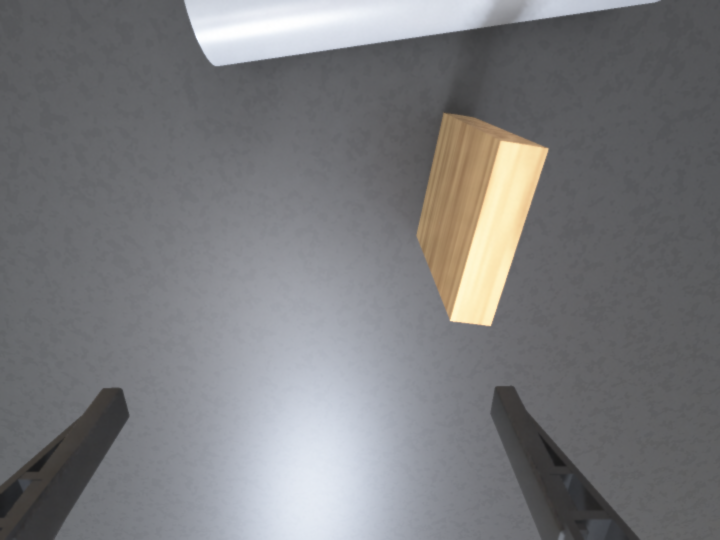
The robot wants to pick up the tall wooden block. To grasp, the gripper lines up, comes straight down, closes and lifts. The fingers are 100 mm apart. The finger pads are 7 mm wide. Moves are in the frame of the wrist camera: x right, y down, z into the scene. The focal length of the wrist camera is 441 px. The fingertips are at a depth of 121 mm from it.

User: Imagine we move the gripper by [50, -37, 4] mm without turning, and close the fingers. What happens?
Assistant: The fingers miss it, and close on air.
